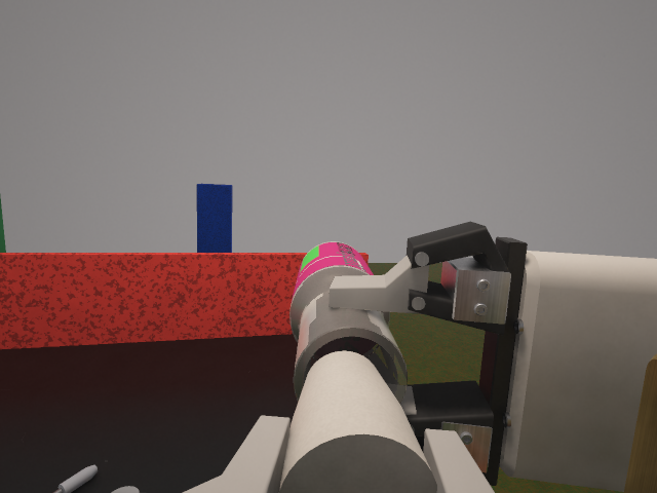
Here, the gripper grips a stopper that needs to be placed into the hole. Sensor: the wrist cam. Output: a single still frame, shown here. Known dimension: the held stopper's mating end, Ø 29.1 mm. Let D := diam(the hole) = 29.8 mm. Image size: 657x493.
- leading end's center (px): [343, 386]
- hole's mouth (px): [350, 381]
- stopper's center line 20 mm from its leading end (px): [348, 430]
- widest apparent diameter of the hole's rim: 95 px
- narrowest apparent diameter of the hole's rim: 87 px
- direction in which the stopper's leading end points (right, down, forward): [-0.04, -0.15, 0.99]
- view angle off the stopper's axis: 31°
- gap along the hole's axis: 3.2 mm
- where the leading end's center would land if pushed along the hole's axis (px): [342, 381]
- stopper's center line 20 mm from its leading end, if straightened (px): [348, 430]
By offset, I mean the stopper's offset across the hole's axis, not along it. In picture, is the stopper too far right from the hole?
No
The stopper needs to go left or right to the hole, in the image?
Right
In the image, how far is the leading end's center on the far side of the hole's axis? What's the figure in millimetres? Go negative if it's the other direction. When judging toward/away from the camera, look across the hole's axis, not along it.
-0.6
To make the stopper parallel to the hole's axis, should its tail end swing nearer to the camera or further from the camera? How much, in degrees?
0°
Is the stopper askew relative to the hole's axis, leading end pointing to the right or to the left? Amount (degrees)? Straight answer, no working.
0°
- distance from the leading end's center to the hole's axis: 2.7 mm
